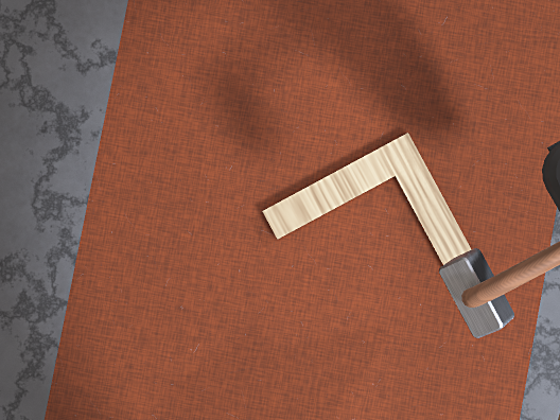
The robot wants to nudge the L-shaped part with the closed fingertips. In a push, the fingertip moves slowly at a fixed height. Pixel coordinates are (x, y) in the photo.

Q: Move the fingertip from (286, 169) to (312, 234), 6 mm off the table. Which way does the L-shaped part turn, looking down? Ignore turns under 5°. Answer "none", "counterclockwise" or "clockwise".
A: counterclockwise
